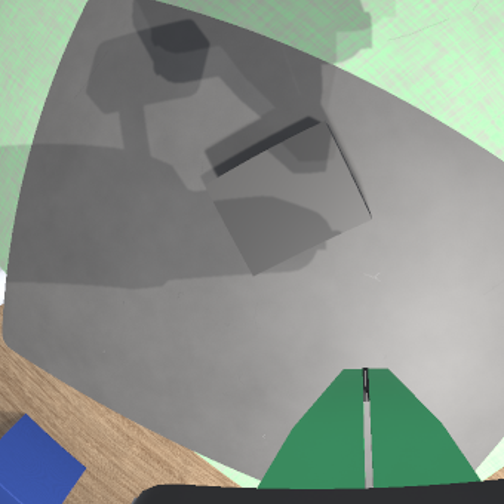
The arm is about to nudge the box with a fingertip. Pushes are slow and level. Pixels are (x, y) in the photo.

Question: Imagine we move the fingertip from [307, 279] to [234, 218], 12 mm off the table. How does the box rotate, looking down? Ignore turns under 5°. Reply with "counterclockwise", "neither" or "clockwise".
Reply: clockwise
